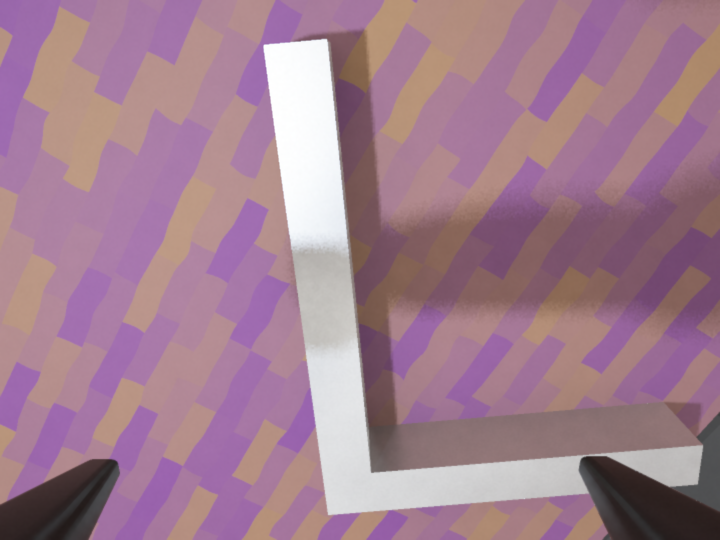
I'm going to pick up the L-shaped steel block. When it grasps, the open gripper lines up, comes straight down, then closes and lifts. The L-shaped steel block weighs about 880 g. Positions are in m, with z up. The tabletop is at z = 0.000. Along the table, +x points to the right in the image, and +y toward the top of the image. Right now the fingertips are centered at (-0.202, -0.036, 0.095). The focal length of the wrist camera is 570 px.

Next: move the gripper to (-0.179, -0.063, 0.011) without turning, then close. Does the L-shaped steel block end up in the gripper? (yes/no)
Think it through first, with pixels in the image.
Open fingertips: (290, 367) and (543, 366)
Their height above the table: 0.011 m
Way in: clear.
The fingers overlap it by 0.015 m from their tips.
Width at the pads: 0.016 m
Once gripped, the pads press on it about 5° from head-on.
Weight: about 880 g
Center of mass: (417, 367), 0.027 m horizontally from the middle of where it's gripped
The pads can hold that.
Answer: yes

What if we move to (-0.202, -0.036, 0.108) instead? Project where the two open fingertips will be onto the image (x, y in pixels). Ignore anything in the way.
(88, 521) and (608, 517)

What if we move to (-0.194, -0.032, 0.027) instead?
(230, 303) and (521, 303)
